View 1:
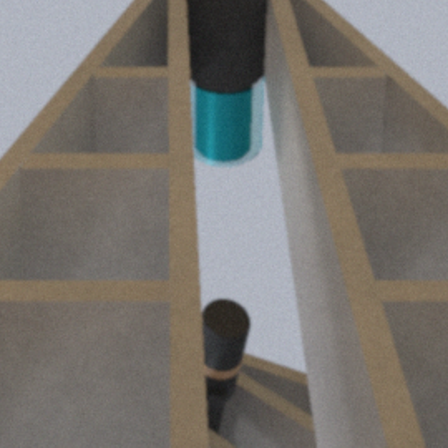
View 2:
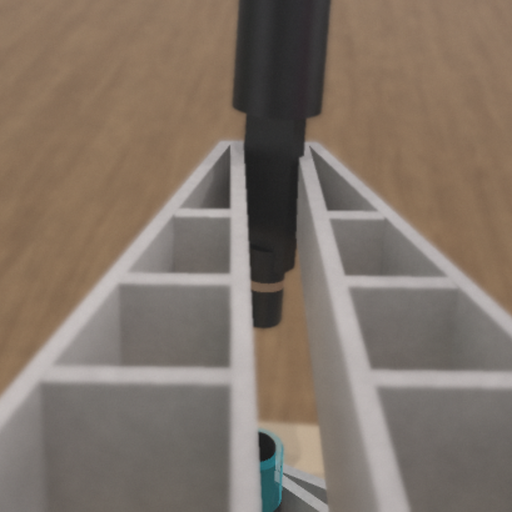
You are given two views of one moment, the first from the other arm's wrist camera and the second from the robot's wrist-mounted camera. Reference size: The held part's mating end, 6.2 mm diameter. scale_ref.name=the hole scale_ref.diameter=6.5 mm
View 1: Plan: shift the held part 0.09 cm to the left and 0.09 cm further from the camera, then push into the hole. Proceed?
Not yet. Swing the held part's back end 8.6° to the right and 3.5° nearer to the camera, pivoting on its leading end. Then make that move, and slide it straight in.
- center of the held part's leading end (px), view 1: x=226, y=317
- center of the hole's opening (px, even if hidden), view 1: x=222, y=144
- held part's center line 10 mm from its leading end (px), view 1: x=213, y=373
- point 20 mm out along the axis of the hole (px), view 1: x=220, y=279
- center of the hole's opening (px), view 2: x=255, y=446
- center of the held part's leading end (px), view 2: x=260, y=319
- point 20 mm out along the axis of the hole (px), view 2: x=259, y=342
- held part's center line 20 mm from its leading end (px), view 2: x=270, y=190
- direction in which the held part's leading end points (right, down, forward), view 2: [-0.06, 0.98, 0.18]
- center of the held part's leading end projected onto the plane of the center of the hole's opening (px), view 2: x=256, y=452
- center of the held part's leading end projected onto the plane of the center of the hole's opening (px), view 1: x=230, y=149

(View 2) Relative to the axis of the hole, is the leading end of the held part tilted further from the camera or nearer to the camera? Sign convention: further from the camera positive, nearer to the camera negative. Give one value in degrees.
-9.0

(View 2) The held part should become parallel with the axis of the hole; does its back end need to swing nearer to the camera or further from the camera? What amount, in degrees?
nearer, 9.0°
